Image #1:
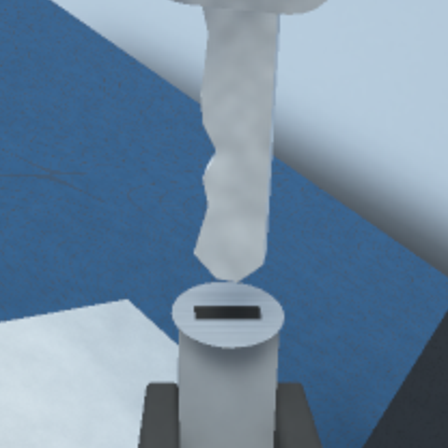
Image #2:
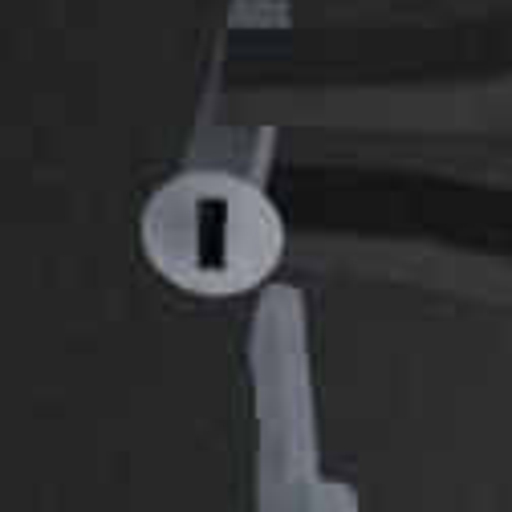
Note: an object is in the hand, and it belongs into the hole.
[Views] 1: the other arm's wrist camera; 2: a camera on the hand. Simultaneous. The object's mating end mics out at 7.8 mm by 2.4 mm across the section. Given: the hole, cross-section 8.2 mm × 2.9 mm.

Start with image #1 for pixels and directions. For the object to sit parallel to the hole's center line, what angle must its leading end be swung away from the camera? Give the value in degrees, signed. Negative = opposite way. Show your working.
If it were straight, the object would be seen about 58° from end-on
It's seen about 50° from end-on
Its tail end leans 58 - 50 = 8° toward the camera, so its leading end points away from the camera
Final answer: -8
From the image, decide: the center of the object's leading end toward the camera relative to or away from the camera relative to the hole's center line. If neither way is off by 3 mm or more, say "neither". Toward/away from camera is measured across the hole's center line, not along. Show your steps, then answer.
Image #1: leading end at x=229, y=273, hole at x=227, y=313
Image #2: leading end at x=273, y=302, hole at x=211, y=234
Let g be the gap along the axis, d the offset away from image #1's camera, and s the offset to the right in image #1
s ≈ 0.0 mm
In image #1 it looks 4.3 mm out along the axis: 0.83 g + 0.56 d = 4.3
In image #2 it looks 7.0 mm across the axis (right is positive): -1.0 d - 0.1 s = 7.0
Solving: g = 9.9 mm, d = -7.0 mm
Final answer: Toward
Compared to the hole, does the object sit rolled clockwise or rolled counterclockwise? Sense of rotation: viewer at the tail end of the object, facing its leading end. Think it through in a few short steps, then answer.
Across its leading end, its midline runs from x=218, y=271 to x=239, y=275
Matched to the hole, that would run from x=218, y=273 to x=239, y=273
So it's rolled about 15° clockwise
Final answer: Clockwise
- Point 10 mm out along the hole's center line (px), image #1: x=229, y=241
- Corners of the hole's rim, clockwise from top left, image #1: x=194, y=306, x=259, y=306, x=262, y=319, x=194, y=319
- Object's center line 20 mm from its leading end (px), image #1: x=234, y=120
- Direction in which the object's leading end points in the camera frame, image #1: [0.01, 0.89, 0.46]
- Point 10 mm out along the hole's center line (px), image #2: x=197, y=289
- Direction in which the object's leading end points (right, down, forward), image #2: [0.02, -0.40, 0.92]
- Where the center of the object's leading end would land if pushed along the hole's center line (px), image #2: x=283, y=246
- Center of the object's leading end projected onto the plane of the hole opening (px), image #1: x=226, y=348
